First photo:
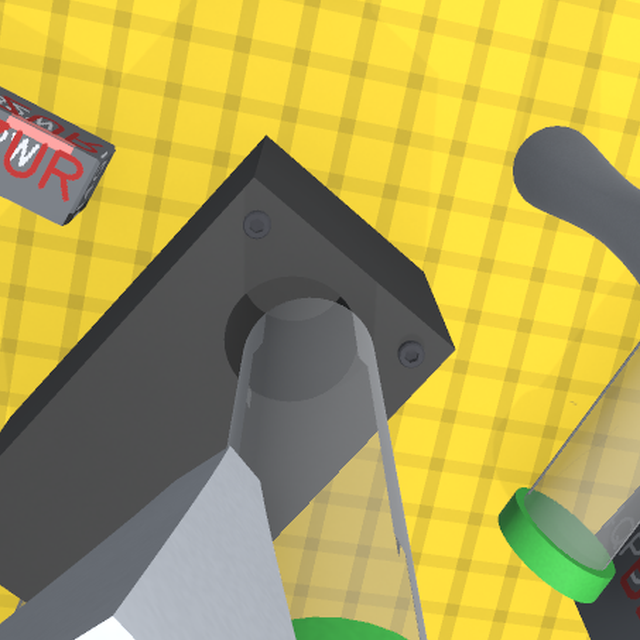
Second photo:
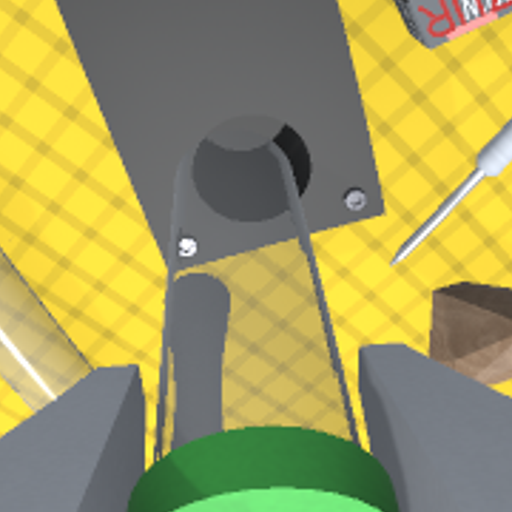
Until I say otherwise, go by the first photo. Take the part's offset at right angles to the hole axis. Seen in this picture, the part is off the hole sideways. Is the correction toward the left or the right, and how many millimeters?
Toward the left, 3 mm
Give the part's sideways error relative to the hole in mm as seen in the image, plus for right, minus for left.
+3 mm
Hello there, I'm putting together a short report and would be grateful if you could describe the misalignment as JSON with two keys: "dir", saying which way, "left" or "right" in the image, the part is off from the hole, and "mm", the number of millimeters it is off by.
{"dir": "right", "mm": 3}
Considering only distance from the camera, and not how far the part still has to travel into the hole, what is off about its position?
It is too far from the camera
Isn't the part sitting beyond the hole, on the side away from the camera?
Yes
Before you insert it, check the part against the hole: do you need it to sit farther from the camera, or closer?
Closer
